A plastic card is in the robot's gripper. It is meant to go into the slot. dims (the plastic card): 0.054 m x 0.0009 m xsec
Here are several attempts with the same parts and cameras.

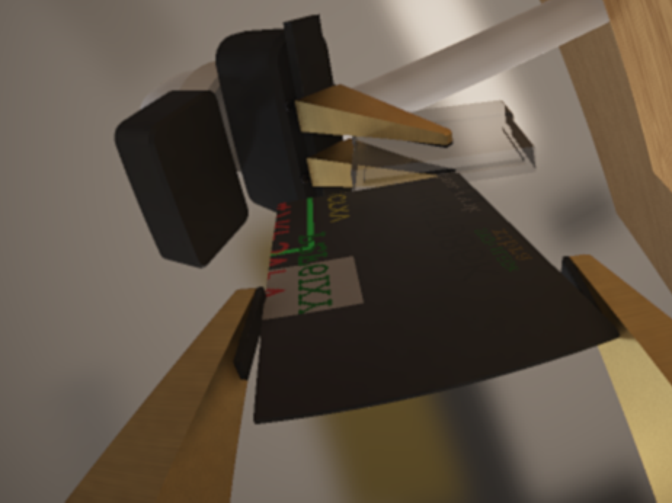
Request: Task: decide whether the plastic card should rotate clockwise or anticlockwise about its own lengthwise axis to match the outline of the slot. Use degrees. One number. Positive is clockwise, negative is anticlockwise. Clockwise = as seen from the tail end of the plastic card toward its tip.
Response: -1

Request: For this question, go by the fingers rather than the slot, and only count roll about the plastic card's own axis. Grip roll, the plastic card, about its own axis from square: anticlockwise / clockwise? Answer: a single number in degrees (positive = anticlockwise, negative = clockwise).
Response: 1

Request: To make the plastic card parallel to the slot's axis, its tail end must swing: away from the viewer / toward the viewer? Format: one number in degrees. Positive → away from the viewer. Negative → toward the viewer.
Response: 6

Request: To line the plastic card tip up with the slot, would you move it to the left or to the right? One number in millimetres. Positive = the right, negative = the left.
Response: 24.0

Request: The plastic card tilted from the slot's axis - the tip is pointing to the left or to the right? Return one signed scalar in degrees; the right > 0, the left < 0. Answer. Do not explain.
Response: -9

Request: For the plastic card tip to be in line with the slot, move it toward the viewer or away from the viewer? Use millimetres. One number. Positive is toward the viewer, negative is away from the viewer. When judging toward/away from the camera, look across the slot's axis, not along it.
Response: -6.8
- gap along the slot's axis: 20.1 mm

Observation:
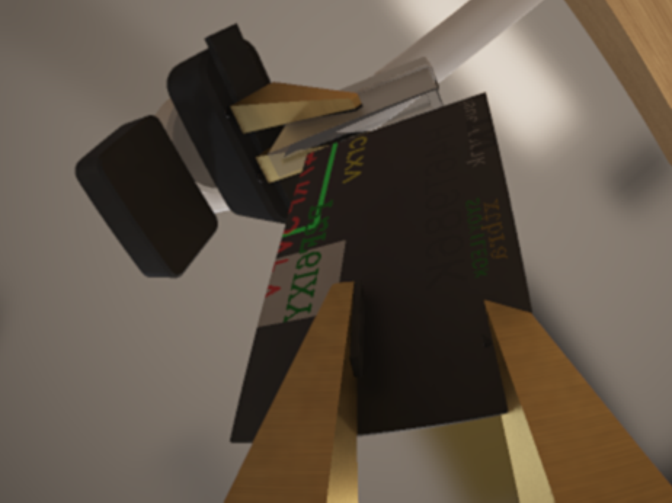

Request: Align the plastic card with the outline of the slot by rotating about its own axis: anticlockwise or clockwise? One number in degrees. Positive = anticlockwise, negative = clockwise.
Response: -2

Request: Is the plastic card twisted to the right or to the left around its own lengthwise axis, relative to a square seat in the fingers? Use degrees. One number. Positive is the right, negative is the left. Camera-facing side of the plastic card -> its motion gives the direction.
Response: -19

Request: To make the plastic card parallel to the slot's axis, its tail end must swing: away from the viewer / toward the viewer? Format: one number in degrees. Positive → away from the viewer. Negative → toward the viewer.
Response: -15

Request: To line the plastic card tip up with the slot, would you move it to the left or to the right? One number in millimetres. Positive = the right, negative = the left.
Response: -11.2

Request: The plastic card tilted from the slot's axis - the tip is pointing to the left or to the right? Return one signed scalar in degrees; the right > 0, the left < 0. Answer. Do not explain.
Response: 2

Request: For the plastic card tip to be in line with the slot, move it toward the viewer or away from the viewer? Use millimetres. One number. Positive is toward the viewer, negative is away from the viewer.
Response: -13.3
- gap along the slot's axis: 28.6 mm

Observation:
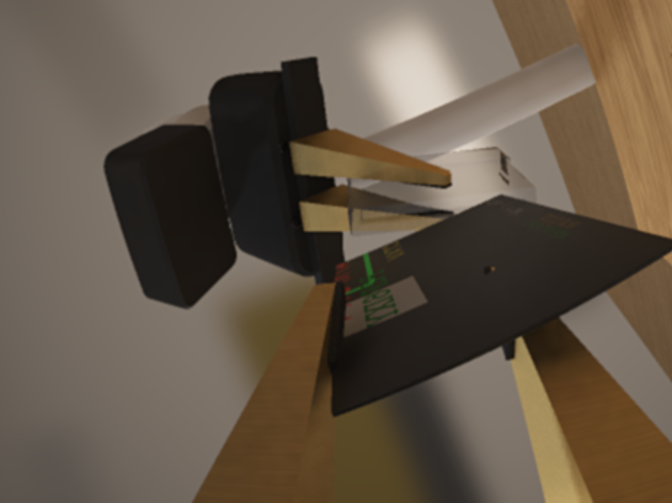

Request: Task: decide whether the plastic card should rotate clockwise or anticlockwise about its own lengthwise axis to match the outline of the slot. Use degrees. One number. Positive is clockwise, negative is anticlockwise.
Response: 16

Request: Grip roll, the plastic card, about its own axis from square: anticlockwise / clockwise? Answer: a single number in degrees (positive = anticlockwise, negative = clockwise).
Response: 17

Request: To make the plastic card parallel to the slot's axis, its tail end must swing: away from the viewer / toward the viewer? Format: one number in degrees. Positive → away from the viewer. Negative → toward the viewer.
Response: 12

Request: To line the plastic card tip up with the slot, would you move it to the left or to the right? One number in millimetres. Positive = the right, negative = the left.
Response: 9.2

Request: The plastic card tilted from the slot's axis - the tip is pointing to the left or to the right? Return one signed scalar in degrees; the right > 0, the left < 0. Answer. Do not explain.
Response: -7
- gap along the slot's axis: 14.2 mm

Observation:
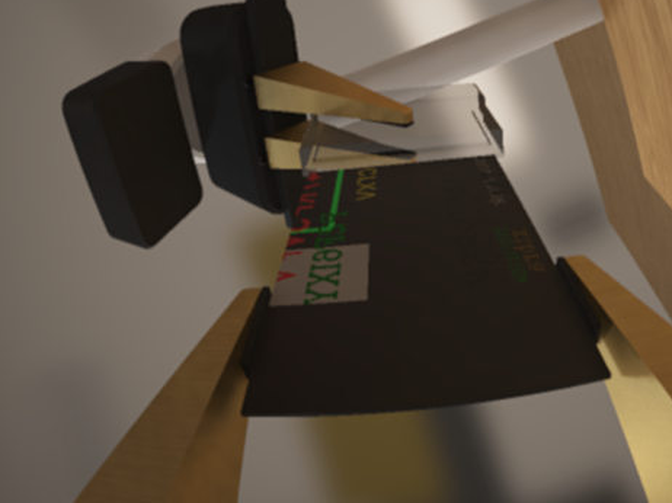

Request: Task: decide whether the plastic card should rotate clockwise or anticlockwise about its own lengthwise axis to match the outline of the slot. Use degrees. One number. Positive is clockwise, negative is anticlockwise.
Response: 0

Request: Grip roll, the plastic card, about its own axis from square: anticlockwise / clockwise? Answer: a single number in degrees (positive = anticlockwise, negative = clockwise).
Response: 0

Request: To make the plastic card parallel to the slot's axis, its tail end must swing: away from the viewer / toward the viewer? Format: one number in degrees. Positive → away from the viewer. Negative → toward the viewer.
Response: 0

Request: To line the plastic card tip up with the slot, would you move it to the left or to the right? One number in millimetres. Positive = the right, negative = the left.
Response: 0.3

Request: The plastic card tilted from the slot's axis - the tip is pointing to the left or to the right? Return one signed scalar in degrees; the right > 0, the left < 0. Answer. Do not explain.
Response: 0

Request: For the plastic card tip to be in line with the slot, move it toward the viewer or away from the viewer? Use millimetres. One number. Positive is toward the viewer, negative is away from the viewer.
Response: 0.0
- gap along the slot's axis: 8.6 mm

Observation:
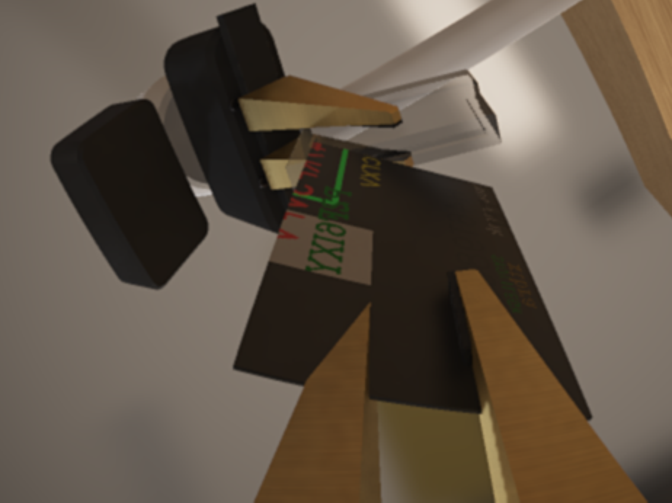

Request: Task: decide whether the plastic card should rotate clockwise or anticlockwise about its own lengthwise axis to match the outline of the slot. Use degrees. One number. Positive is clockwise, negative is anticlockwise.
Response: -31

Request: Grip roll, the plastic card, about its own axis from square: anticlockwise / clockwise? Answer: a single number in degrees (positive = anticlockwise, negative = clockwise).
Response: -21

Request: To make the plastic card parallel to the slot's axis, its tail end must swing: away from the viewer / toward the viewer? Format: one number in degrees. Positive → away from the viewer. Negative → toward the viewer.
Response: 0

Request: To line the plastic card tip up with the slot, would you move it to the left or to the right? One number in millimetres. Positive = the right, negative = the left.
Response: -3.2

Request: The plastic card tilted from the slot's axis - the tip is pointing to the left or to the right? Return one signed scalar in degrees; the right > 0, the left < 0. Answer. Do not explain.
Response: 0

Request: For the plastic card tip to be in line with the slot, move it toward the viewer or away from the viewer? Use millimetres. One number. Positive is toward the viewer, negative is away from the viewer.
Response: 3.4
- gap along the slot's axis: 0.3 mm
